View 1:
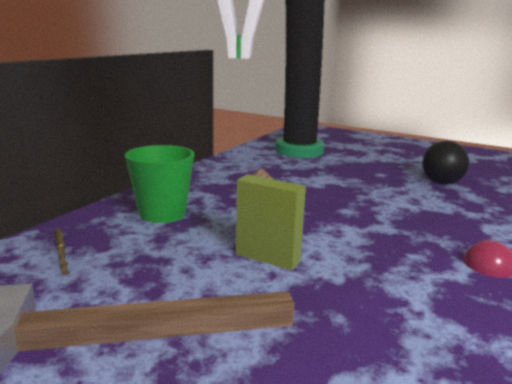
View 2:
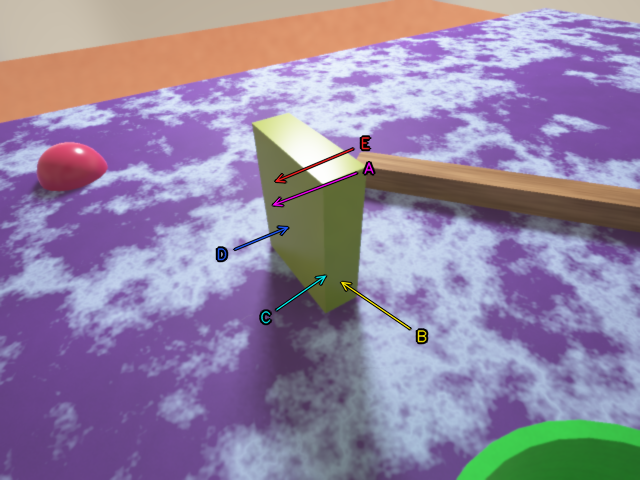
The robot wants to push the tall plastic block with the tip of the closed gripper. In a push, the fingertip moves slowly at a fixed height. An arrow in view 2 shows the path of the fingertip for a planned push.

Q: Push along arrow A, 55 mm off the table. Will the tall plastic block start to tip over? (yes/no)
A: yes

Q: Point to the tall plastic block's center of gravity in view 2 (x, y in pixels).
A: [307, 214]
